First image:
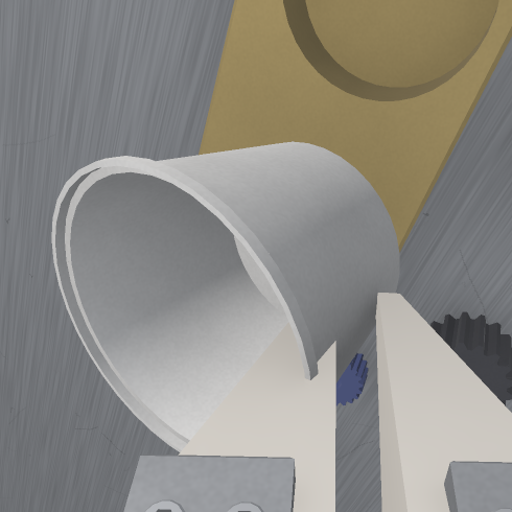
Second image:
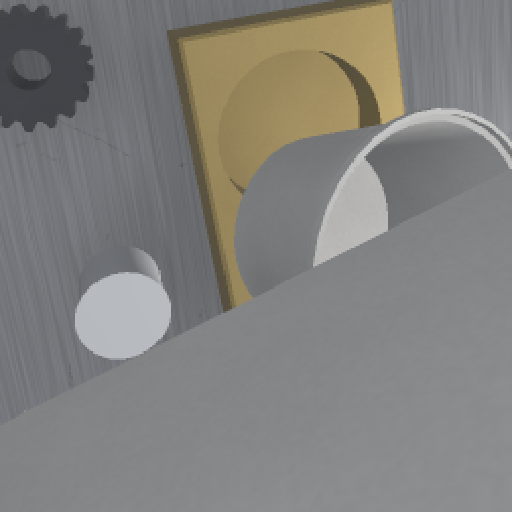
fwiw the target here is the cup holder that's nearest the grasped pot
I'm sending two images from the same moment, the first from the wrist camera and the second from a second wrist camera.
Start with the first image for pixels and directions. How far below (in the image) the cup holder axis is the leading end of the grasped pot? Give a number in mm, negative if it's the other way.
-11
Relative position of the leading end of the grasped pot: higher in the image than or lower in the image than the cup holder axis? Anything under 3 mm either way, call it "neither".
Higher
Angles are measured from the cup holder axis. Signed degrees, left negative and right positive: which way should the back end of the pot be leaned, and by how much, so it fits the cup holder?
+18°
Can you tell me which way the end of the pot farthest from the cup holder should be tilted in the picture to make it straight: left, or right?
Right
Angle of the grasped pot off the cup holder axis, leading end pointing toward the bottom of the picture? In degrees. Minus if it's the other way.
0
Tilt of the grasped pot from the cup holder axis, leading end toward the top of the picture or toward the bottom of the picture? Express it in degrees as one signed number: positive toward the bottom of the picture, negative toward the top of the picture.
0
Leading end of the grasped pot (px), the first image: (308, 244)
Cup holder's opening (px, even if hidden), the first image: (295, 228)
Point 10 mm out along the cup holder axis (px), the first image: (284, 243)
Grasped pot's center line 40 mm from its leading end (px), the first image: (178, 327)
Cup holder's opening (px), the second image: (302, 134)
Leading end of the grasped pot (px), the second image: (317, 229)
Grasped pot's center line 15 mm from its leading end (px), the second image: (354, 239)
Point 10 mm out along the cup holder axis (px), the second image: (313, 142)
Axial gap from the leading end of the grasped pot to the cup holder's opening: 31 mm
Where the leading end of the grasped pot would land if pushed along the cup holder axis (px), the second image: (282, 191)
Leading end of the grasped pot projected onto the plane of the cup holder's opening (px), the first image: (342, 196)
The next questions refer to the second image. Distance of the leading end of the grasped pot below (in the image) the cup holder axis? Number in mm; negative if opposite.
16
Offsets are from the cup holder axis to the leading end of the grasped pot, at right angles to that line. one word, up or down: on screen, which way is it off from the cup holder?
down
